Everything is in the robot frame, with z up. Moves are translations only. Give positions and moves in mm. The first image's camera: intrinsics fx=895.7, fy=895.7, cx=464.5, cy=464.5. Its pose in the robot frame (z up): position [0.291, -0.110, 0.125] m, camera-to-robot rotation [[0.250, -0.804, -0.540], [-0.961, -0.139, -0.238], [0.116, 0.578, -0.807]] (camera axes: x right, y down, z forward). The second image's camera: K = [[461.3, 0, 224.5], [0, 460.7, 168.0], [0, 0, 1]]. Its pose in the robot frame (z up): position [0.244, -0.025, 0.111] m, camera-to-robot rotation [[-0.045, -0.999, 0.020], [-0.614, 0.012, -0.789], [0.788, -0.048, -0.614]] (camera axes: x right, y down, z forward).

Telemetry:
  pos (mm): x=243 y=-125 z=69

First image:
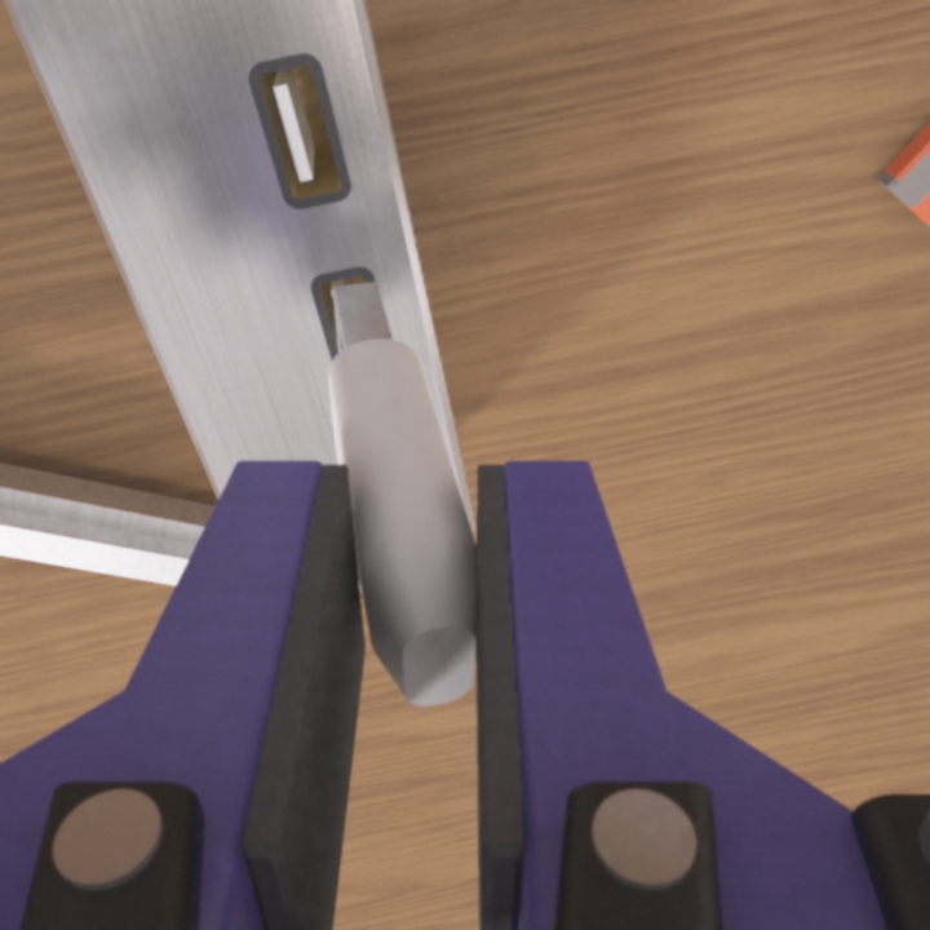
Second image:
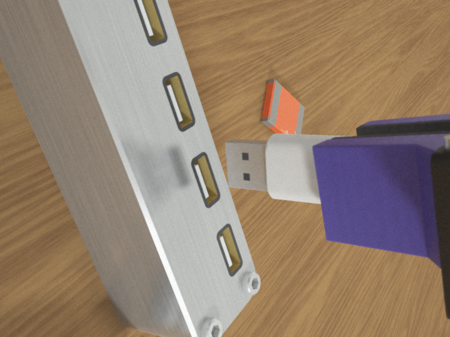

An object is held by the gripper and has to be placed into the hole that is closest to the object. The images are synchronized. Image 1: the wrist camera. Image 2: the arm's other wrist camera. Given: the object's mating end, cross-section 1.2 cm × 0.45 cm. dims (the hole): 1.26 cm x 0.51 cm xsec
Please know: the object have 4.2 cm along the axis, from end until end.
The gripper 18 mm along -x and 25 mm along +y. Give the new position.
x=225 y=-100 z=69

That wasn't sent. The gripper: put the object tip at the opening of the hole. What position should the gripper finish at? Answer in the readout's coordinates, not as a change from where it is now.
x=239 y=-126 z=60
